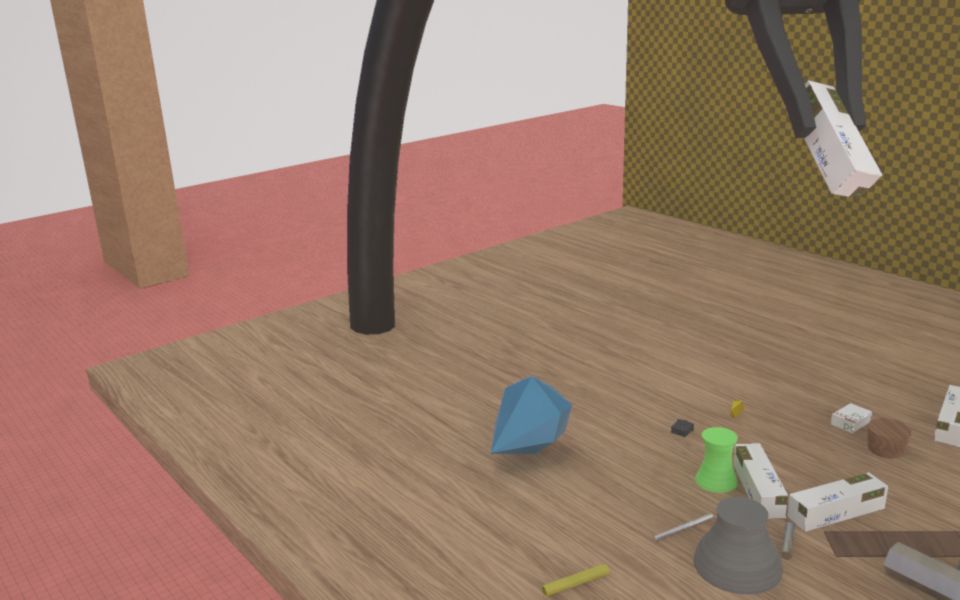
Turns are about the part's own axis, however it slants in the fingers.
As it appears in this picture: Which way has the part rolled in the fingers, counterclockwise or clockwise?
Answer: clockwise
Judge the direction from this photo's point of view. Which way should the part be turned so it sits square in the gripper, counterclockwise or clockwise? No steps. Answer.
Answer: counterclockwise
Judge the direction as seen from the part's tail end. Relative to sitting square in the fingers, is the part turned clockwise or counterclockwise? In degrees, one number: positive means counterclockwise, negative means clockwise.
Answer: 18
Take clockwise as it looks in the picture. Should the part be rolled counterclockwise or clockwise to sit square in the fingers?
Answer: counterclockwise
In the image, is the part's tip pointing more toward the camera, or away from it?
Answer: toward
